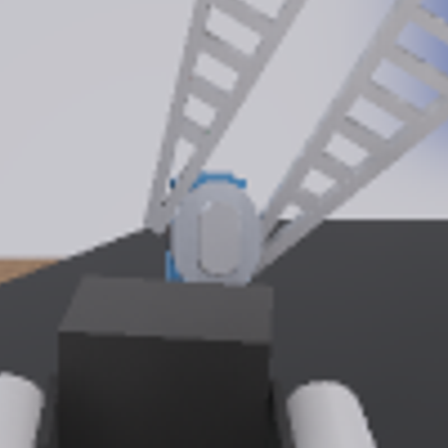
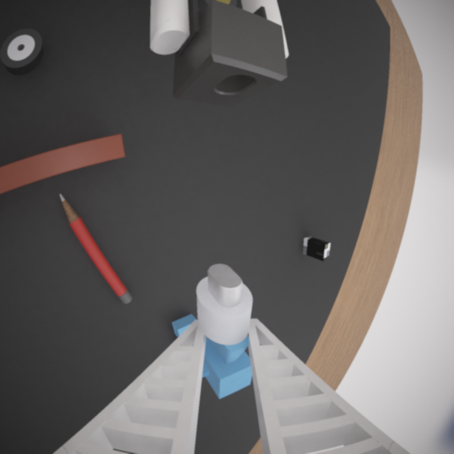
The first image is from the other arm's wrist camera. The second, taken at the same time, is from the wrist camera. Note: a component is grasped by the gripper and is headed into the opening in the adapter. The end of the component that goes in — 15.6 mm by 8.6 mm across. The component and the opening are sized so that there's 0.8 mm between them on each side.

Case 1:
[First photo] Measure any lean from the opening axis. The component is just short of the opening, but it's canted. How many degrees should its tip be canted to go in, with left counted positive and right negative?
+3.4°
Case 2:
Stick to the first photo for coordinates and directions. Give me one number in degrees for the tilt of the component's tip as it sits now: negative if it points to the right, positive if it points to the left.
-3.4°
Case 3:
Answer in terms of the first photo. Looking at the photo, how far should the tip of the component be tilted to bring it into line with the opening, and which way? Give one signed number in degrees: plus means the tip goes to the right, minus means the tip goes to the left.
-3.4°
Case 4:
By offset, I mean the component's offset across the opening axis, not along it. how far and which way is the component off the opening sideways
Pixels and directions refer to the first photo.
4.8 mm right
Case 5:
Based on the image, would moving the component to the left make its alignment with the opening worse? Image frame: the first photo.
No
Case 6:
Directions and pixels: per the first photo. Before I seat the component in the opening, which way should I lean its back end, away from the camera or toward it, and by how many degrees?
Toward the camera, by 17.2 degrees.
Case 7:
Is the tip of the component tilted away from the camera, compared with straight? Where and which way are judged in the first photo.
No
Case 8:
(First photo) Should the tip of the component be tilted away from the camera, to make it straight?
Yes
